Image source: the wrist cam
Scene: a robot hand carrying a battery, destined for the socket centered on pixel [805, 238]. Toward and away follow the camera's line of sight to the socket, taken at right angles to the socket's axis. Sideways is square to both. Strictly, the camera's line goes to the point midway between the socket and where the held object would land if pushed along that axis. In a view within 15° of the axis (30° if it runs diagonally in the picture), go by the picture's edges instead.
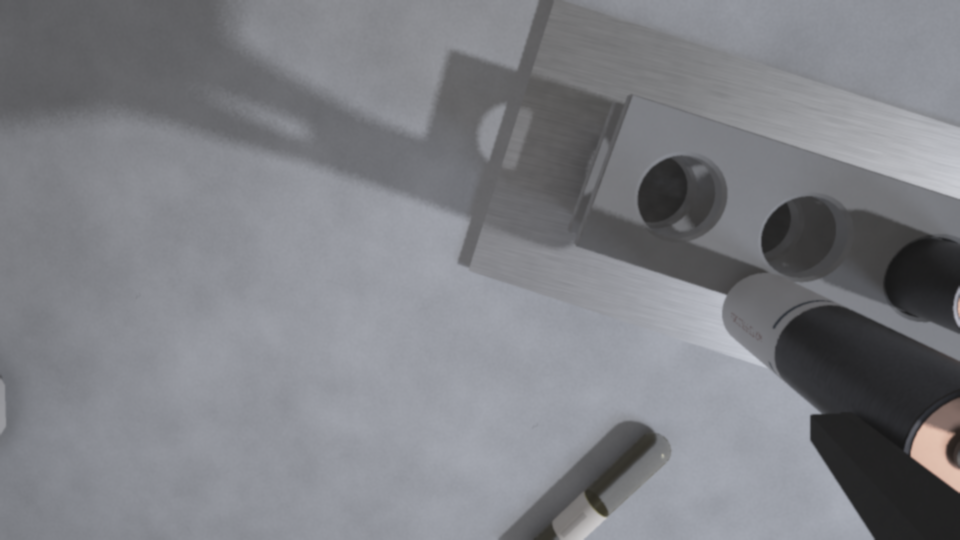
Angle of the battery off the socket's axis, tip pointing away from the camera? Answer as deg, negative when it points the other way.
-1.5

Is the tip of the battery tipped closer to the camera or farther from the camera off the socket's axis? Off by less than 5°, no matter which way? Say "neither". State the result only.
neither

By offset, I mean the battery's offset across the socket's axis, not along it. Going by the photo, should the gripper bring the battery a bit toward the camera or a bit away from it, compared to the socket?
A bit away from the camera, 1.6 mm.

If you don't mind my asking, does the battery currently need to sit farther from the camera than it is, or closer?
farther

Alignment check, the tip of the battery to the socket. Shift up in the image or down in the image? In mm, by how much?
Up, 22.2 mm

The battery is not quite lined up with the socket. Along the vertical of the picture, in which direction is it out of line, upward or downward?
Downward
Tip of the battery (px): x=760, y=310
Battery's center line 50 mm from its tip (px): x=885, y=391
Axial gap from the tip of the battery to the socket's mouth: 3.3 mm
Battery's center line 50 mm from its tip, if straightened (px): x=877, y=390
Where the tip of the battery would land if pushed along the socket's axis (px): x=755, y=306
